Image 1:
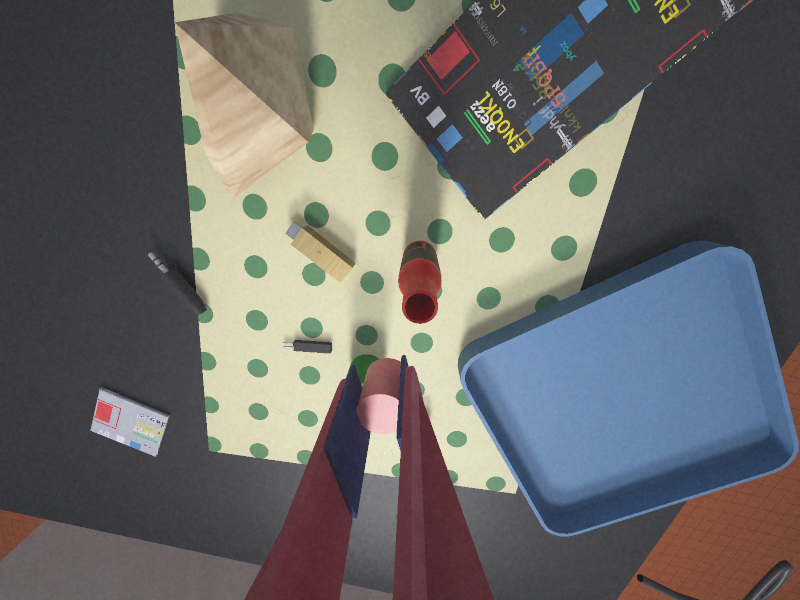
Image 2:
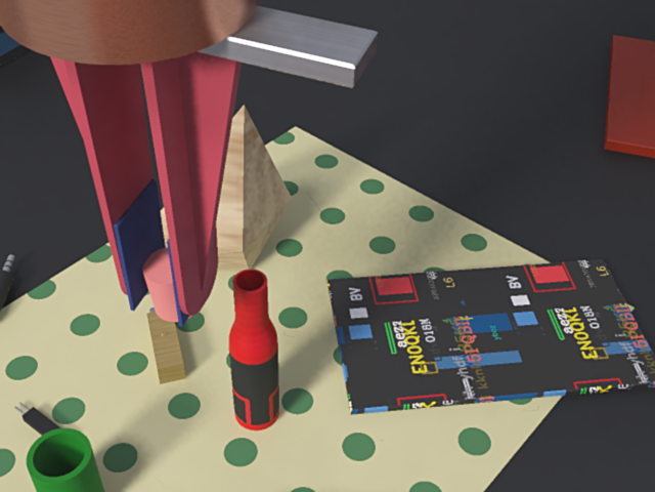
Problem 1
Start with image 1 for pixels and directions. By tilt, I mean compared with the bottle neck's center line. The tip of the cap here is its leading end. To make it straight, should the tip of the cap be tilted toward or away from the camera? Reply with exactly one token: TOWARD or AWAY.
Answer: AWAY
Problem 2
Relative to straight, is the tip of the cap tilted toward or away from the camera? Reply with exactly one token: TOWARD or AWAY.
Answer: TOWARD
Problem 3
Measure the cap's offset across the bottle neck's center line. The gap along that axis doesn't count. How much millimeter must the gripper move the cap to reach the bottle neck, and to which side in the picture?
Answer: 8.8 mm to the right
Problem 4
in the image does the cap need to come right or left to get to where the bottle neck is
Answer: right
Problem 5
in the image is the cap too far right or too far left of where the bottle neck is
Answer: too far left
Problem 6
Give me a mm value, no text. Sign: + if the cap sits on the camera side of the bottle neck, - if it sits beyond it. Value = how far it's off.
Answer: -26.5
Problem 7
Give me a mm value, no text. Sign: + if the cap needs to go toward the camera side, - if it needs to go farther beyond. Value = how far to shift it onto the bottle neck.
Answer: 26.5
